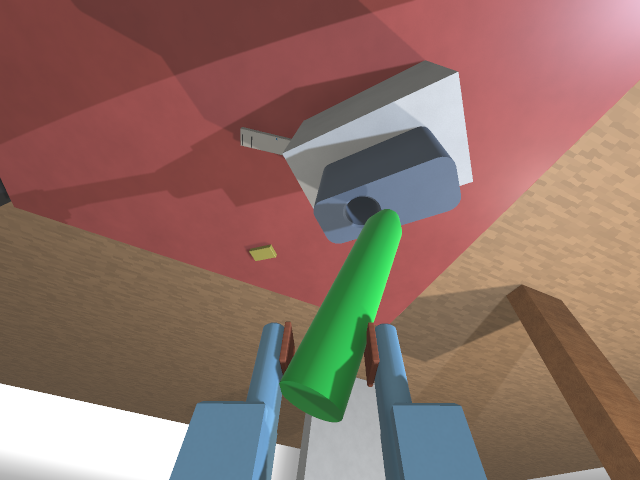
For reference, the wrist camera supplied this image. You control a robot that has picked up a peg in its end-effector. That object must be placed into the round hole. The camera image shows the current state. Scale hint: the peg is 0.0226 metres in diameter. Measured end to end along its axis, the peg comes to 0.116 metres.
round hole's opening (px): (361, 212)
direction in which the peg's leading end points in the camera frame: [0.38, -0.57, 0.73]
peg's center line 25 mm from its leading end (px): (378, 240)
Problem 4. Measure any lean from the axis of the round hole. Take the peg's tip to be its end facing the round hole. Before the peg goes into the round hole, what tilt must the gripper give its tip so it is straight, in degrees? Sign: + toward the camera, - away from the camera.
+4°
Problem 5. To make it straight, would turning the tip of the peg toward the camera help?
Yes
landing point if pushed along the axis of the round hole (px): (386, 209)
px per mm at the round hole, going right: 1.5
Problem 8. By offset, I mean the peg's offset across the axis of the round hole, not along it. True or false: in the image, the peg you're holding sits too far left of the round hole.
False
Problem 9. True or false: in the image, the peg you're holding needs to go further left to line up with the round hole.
True
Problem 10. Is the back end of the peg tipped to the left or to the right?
left
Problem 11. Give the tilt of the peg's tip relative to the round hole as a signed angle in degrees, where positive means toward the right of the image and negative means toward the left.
+17°
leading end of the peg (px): (387, 219)
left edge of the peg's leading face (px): (376, 218)
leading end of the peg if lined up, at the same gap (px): (362, 222)
